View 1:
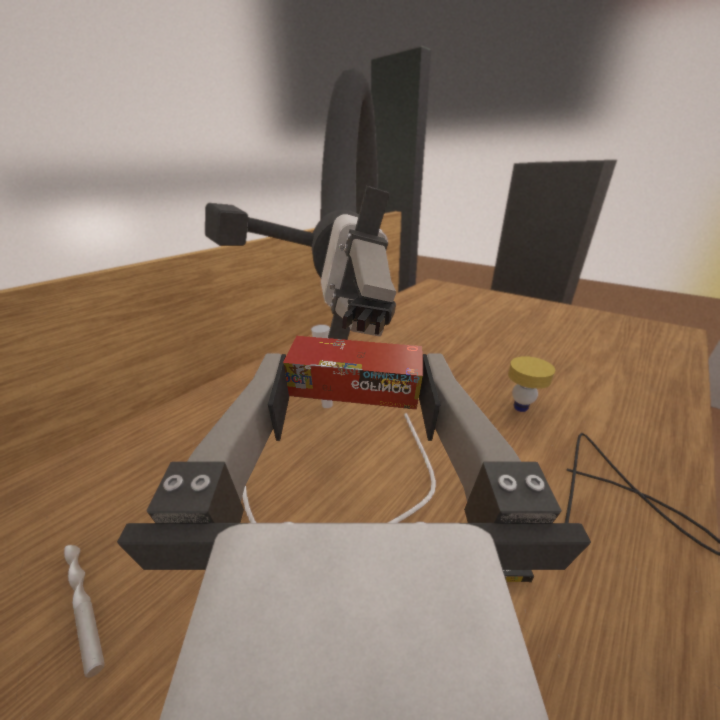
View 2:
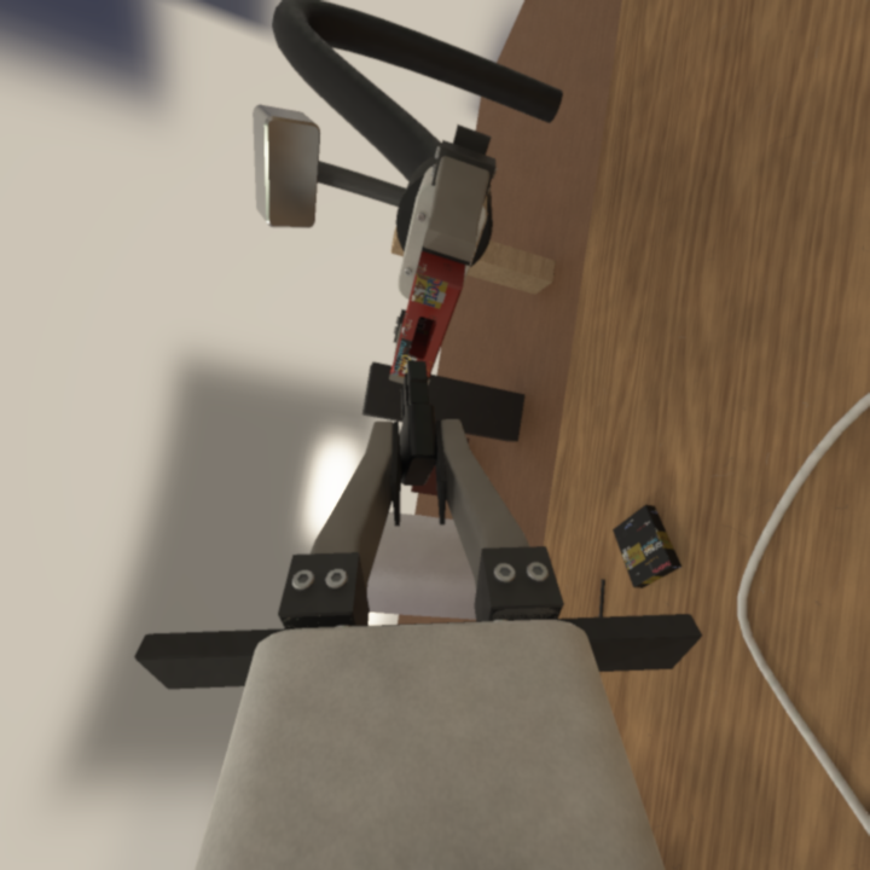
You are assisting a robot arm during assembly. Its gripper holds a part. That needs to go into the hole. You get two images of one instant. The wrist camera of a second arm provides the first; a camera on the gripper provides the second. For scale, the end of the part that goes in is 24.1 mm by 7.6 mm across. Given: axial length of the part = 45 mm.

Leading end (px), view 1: (360, 325)
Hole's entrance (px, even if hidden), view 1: (360, 357)
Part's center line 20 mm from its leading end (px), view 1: (368, 315)
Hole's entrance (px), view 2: (421, 339)
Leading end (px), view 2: (412, 376)
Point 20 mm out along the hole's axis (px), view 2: (415, 368)
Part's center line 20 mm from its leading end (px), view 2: (415, 416)
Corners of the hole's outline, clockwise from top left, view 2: (419, 315), (437, 321), (424, 360), (407, 355)
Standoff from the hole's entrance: 28.6 mm
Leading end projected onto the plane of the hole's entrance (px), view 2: (422, 333)
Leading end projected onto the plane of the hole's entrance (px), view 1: (353, 355)

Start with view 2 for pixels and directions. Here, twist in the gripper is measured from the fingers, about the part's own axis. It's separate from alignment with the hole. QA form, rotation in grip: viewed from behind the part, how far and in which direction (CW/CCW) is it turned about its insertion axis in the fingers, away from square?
10.4° CW

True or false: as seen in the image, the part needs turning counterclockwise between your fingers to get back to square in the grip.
True

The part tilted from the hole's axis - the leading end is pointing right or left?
Left

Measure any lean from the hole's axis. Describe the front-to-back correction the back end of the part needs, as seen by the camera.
Leaning toward the camera

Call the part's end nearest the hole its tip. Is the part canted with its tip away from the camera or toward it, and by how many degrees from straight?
Tip toward the camera, 6.7°

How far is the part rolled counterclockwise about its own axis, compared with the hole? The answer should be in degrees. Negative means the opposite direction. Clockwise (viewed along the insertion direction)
3.1

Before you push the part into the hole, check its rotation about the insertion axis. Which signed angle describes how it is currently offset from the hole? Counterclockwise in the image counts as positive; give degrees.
+3.1°

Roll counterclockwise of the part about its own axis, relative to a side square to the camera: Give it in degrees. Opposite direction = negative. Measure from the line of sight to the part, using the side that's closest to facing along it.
-11.2

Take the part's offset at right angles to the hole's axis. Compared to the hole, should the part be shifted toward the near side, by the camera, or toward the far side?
Toward the far side, 3.5 mm.
